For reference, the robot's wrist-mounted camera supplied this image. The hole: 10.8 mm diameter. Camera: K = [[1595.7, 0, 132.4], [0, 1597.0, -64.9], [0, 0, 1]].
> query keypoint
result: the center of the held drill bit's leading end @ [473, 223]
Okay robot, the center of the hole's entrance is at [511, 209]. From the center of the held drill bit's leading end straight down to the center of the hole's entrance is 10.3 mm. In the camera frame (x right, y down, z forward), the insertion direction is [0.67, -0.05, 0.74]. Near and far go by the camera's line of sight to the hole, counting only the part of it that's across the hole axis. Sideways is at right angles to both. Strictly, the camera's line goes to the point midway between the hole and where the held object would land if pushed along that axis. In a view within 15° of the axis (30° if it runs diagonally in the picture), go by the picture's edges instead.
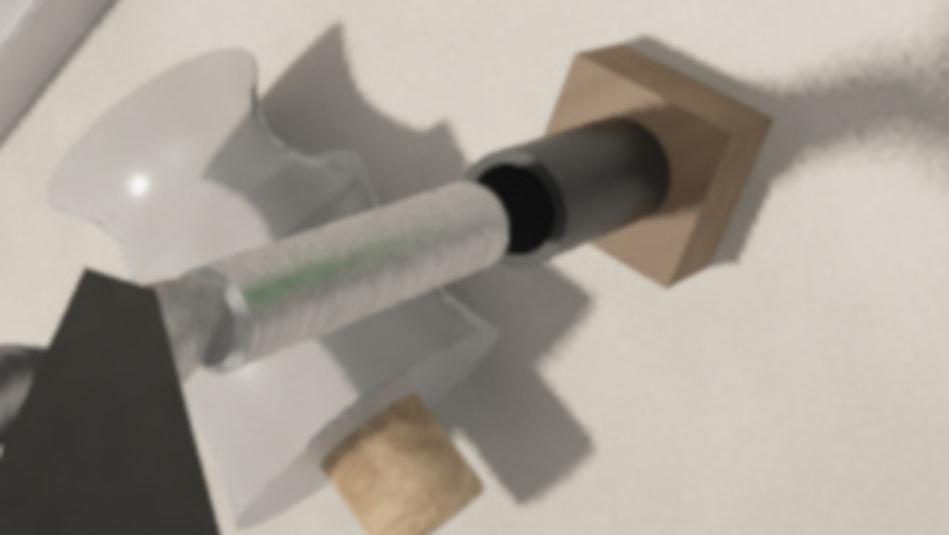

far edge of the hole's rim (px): [474, 222]
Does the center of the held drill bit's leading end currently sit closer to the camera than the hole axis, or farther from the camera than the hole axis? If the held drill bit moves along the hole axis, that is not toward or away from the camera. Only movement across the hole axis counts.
closer
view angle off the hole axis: 31°
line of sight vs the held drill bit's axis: 32°
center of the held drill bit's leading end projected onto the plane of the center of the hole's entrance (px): [518, 207]
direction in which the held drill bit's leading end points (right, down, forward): [0.67, -0.05, 0.74]
